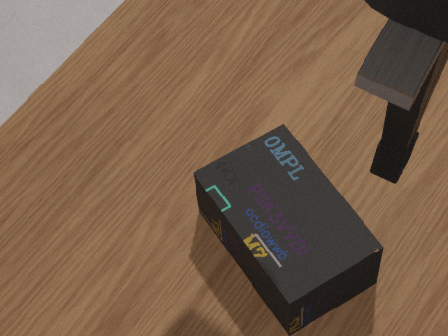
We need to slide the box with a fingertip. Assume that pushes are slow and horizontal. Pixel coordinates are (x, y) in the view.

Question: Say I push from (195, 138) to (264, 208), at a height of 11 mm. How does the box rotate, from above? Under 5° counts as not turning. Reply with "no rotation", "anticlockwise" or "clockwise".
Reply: no rotation
